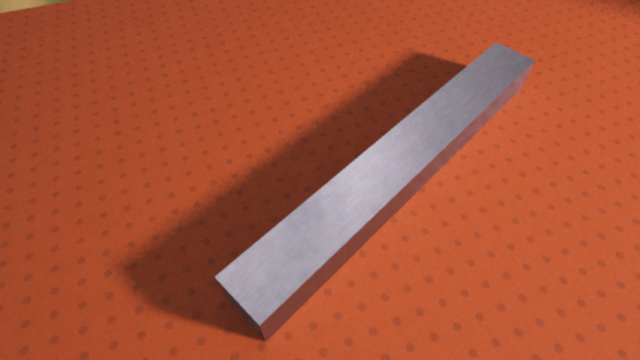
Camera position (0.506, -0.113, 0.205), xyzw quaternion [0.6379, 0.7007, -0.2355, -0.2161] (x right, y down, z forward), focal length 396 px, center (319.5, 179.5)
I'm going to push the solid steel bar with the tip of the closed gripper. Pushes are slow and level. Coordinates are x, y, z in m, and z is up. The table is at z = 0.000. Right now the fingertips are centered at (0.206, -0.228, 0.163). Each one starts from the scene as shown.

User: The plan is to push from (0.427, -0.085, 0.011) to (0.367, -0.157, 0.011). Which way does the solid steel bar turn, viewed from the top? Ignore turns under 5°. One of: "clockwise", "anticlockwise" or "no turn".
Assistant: clockwise

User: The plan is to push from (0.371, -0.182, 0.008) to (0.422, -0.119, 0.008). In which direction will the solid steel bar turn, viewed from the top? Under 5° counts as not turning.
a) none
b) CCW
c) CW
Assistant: b

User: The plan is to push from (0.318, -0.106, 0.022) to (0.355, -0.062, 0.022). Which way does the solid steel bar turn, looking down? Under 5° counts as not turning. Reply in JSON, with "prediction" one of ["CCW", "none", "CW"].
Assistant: {"prediction": "CCW"}
